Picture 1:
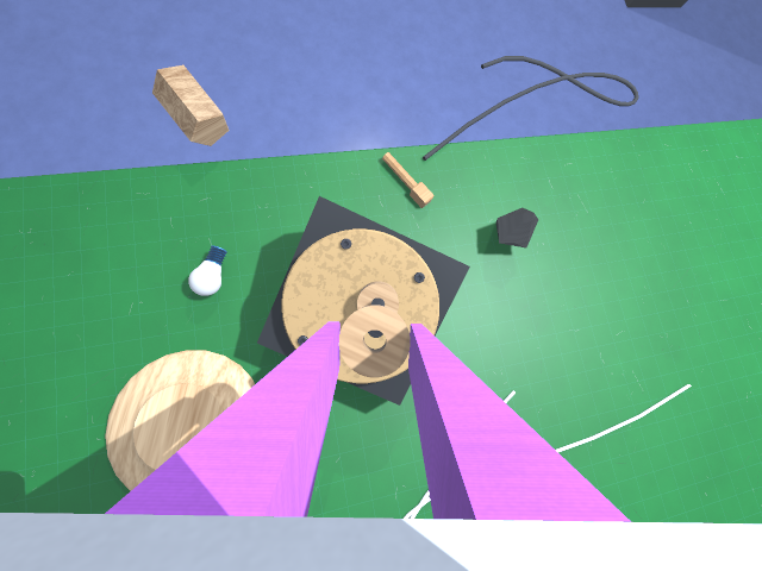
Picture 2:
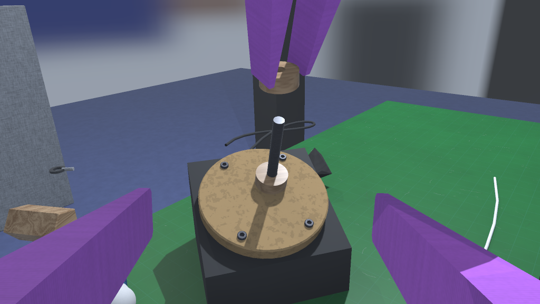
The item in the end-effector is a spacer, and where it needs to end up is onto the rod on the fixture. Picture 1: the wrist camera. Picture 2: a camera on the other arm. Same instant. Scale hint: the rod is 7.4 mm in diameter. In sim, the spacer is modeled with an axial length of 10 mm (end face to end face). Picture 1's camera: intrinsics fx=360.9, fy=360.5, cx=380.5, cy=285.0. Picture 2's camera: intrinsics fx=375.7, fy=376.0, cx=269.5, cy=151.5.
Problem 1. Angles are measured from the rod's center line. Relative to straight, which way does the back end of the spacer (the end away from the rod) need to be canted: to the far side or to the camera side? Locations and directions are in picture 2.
Camera side

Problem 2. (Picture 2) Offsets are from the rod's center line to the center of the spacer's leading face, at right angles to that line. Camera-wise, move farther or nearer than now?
Nearer

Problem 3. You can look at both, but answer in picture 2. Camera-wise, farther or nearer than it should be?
Farther

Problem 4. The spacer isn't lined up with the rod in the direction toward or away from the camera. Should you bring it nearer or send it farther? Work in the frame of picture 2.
Nearer

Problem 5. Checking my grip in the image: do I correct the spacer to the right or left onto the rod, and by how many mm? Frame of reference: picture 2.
Right, 2.7 mm

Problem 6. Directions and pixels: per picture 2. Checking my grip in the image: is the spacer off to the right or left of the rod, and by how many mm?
Left, 2.7 mm

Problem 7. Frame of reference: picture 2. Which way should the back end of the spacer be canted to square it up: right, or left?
It should be canted right.

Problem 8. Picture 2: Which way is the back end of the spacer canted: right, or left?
It's canted left.

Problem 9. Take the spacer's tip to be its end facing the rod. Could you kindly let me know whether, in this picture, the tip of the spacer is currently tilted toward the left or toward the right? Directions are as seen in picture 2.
The tip is tilted toward the right.
